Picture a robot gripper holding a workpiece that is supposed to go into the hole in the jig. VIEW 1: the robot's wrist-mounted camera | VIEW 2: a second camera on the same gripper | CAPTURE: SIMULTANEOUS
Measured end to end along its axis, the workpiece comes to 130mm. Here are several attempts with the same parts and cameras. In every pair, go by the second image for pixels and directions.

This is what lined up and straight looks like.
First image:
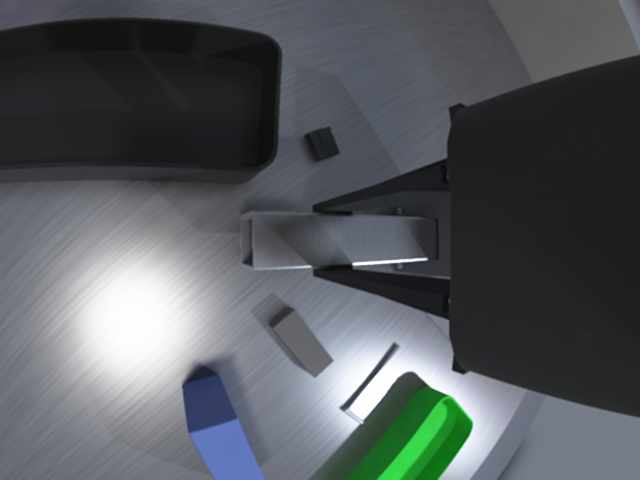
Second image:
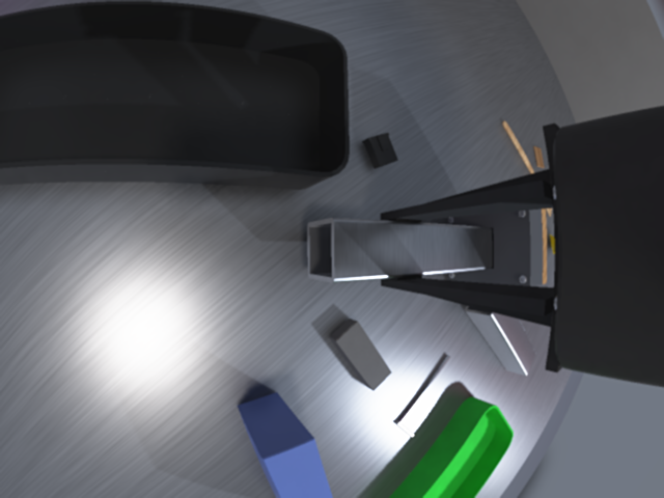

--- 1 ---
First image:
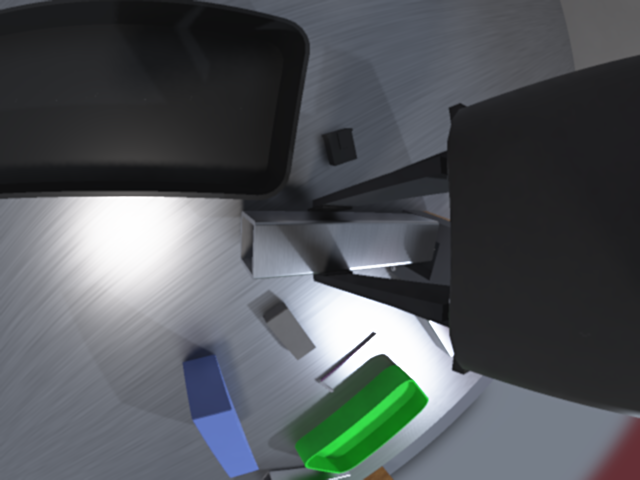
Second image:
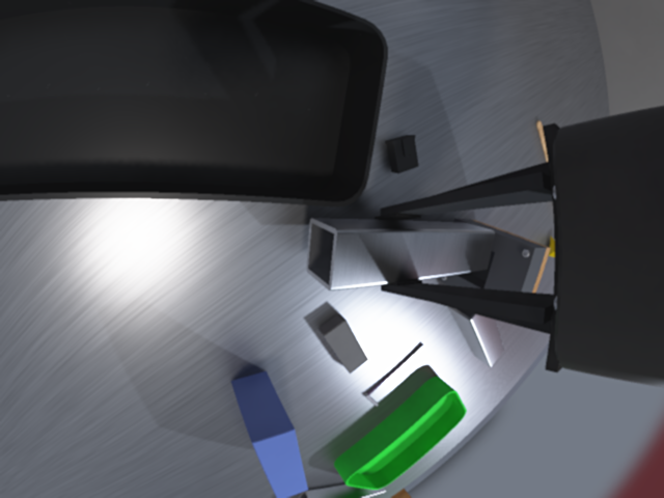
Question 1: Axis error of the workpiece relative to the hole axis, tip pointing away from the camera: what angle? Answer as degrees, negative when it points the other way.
0
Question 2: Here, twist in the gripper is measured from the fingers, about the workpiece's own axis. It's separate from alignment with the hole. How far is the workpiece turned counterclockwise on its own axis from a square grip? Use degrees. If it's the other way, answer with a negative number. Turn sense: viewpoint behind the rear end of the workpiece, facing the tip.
-16
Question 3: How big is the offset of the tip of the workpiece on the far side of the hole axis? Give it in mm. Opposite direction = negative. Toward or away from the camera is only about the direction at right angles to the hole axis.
-5.1
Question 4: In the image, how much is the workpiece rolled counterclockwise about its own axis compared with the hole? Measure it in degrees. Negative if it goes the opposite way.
3
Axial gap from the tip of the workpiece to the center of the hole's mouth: 4.6 mm
